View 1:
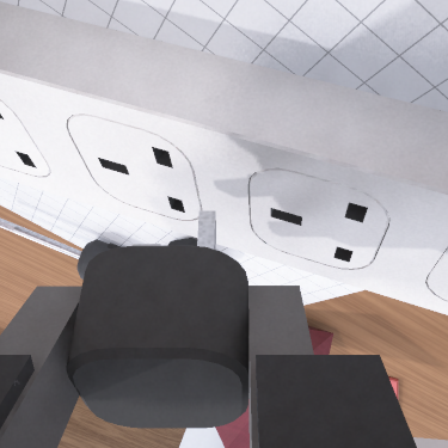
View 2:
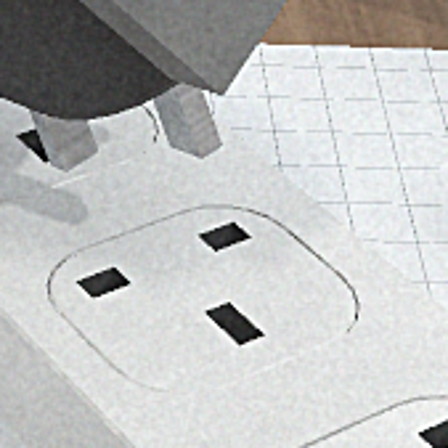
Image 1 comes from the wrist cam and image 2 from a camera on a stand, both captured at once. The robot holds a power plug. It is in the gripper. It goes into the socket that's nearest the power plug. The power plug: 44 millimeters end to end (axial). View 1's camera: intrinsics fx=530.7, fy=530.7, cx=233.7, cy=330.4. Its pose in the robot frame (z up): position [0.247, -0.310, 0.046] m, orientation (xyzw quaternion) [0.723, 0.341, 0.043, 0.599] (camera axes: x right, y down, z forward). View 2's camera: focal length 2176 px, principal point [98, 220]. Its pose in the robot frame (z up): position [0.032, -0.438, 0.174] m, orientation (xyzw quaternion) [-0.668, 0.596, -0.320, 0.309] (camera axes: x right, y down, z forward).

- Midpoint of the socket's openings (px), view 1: [138, 173]
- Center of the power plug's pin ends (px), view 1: [175, 247]
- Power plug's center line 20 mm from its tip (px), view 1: [169, 309]
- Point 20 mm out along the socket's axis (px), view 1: [108, 235]
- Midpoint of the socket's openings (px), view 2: [203, 294]
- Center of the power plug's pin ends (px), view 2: [168, 138]
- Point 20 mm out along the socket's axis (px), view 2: [216, 183]
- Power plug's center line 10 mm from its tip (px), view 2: [147, 78]
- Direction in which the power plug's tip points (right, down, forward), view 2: [0.33, 0.84, 0.44]
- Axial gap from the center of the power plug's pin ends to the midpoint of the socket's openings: 16 mm
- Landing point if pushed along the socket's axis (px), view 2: [160, 224]
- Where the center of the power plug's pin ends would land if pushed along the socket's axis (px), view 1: [196, 198]

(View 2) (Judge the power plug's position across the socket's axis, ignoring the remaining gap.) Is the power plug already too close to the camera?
No

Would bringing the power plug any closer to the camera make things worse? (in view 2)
No

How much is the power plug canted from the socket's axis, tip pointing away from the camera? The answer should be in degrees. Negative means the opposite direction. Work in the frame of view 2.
-7

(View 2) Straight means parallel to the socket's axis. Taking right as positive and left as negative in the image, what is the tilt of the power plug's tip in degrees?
23°

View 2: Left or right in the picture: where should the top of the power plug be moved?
Right

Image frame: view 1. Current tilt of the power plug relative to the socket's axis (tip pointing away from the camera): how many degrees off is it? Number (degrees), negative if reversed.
+21

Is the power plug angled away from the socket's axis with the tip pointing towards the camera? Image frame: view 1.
No
